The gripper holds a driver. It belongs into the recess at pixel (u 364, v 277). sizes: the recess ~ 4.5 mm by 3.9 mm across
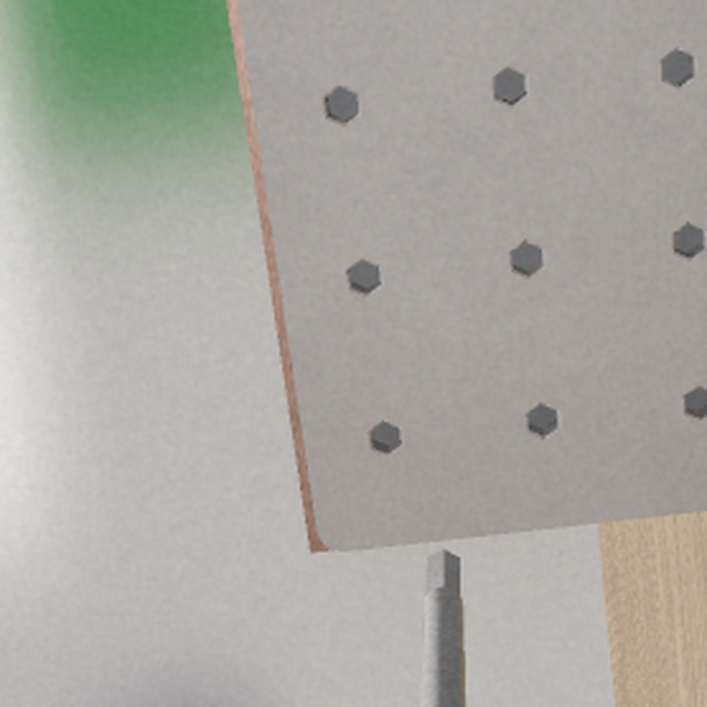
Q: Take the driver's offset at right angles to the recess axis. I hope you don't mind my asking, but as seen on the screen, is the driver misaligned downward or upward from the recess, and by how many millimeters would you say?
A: Downward, 15.8 mm
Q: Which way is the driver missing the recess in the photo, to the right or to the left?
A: It's missing it to the right.
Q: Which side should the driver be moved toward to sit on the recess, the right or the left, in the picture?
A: left
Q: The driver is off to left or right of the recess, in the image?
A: Right
